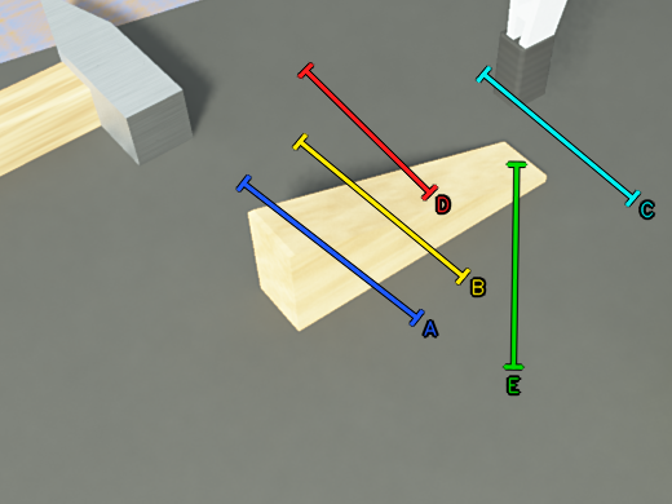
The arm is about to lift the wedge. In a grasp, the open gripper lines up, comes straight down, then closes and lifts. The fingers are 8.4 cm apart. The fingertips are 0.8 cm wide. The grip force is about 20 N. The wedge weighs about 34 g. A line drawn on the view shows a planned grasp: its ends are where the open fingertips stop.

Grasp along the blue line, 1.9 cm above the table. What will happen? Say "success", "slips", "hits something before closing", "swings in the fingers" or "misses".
success
